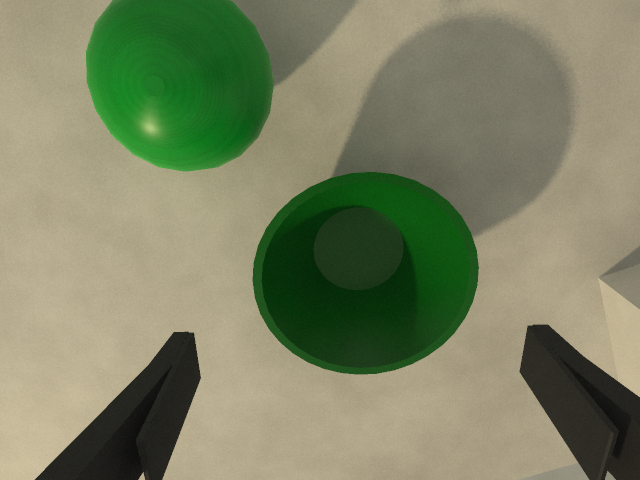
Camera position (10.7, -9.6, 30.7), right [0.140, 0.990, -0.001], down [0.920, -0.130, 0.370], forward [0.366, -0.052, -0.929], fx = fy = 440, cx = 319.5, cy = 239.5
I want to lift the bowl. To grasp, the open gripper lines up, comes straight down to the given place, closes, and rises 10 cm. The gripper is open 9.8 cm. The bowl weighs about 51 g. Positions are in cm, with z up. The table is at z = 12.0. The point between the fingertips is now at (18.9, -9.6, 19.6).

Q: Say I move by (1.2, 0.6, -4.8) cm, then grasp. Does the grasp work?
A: Yes.

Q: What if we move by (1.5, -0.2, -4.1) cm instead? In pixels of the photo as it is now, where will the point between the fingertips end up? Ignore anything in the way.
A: (350, 320)

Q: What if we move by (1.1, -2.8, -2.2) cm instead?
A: (279, 350)

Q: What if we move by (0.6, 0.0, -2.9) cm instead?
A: (355, 318)

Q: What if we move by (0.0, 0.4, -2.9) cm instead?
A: (363, 301)

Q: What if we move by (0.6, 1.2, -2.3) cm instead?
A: (389, 322)

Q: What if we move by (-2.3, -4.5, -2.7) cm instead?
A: (215, 264)

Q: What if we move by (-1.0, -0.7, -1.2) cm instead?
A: (333, 305)
